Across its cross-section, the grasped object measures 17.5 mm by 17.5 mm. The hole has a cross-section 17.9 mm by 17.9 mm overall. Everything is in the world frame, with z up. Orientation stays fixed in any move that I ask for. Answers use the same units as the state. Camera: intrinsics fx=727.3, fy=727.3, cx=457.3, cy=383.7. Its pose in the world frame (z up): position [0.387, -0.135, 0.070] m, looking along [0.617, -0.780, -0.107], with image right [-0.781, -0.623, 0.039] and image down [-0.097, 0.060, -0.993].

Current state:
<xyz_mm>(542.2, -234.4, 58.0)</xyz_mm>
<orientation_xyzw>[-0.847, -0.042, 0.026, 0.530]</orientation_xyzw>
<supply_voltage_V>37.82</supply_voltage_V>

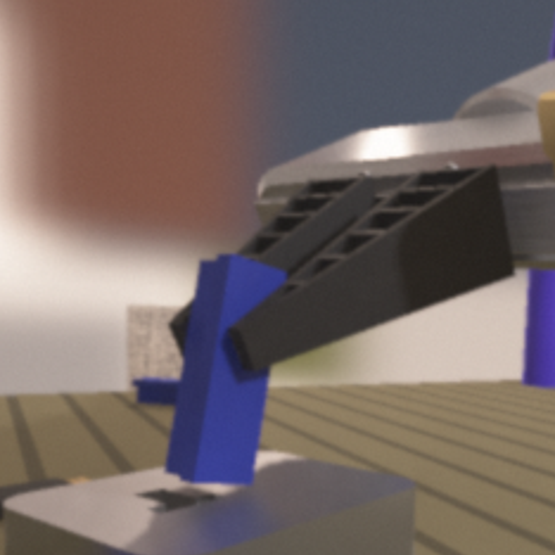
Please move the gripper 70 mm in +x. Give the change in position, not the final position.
(70.0, 0.0, 0.0)
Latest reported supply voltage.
37.82 V
